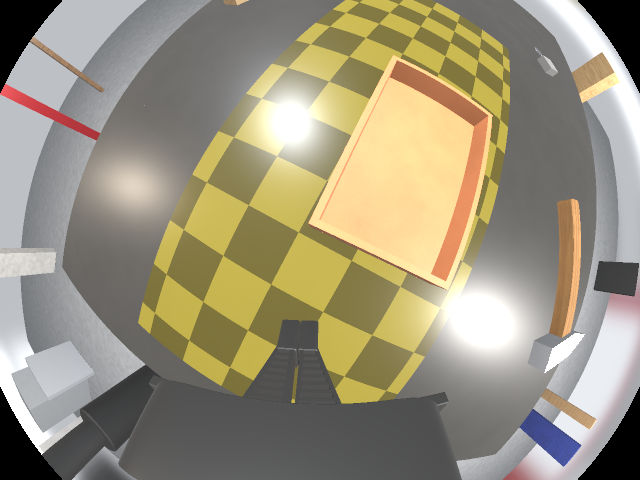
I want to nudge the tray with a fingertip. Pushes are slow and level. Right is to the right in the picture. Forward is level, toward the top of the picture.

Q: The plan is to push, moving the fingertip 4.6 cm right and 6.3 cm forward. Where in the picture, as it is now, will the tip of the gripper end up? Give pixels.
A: (379, 222)

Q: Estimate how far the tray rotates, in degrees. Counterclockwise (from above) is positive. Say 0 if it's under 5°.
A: 0
